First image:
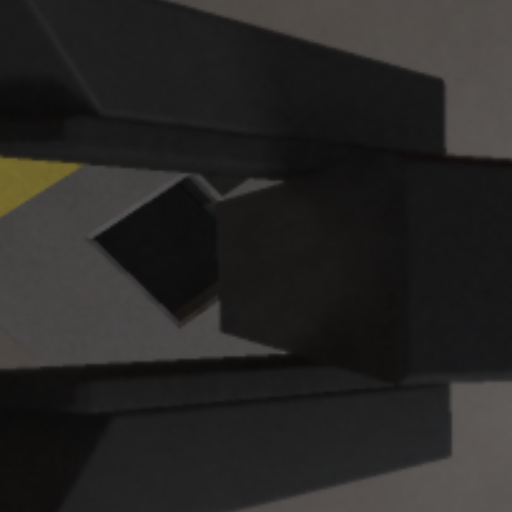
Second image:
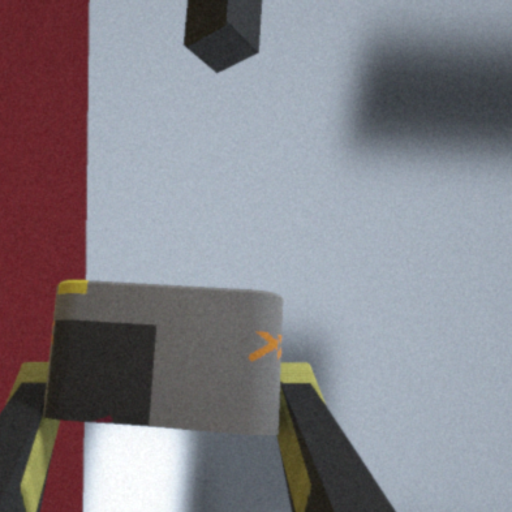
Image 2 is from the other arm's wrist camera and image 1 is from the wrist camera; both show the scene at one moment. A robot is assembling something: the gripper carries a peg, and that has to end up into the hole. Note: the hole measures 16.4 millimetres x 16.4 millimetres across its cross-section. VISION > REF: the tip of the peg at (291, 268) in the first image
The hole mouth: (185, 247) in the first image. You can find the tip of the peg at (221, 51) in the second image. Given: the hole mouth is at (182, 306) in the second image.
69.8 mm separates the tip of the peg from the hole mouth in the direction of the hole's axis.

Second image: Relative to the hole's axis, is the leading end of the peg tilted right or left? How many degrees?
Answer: left, 0.8°

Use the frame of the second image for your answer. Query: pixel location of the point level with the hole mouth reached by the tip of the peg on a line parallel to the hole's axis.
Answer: (205, 309)

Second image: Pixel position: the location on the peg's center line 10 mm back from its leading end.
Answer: (223, 18)

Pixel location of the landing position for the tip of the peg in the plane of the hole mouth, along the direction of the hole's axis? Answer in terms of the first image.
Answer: (224, 267)

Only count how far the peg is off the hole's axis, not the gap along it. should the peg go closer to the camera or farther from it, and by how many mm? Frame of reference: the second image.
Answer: closer to the camera, 2 mm

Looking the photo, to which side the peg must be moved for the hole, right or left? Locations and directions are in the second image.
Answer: Left

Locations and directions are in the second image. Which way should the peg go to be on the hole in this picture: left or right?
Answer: left

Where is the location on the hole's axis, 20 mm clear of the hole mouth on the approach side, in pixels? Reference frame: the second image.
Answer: (188, 227)

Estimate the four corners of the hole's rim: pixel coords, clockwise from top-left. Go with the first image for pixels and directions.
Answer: (92, 238), (191, 173), (272, 256), (179, 322)

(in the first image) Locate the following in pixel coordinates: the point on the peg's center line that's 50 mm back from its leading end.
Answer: (394, 269)

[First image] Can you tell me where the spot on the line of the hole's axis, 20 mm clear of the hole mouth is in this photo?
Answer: (198, 246)

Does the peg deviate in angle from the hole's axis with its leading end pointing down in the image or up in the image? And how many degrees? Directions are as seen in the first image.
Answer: down, 0.1°

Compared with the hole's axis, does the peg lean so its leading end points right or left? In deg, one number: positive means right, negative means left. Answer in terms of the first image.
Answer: -1.2
